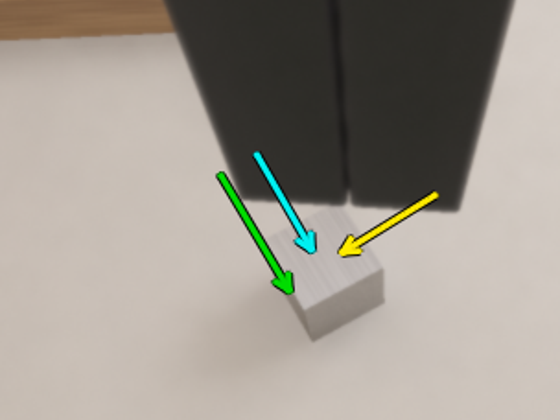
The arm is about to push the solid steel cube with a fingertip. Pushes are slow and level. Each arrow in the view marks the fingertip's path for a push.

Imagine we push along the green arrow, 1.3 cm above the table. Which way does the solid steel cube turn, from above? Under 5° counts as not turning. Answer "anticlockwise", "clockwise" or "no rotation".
anticlockwise

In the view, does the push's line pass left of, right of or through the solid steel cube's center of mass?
Left of it

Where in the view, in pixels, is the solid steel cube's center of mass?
[325, 272]

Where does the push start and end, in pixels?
From [220, 175] to [289, 290]
